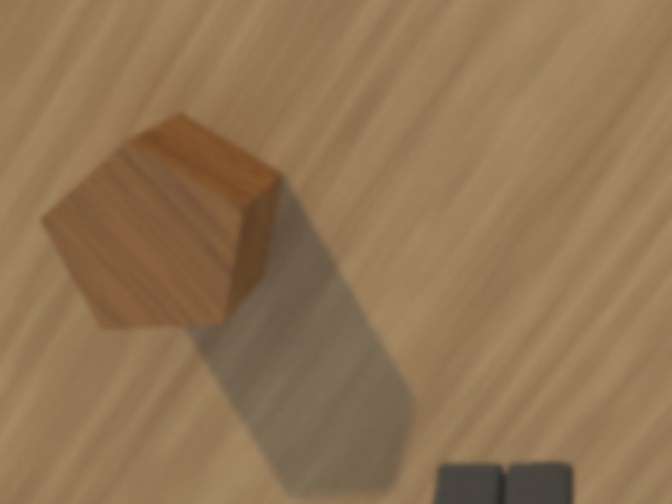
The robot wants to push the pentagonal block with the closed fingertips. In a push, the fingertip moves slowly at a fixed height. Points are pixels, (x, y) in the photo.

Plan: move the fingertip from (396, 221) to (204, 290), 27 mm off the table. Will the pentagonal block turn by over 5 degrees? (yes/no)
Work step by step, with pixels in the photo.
In the photo, it goes mostly left.
The center of mass is at (173, 225). Projected to the push's height, it's at (155, 239).
The push's line passes below the center of mass.
Pushing left, below the center of mass, turns it clockwise.
Answer: yes
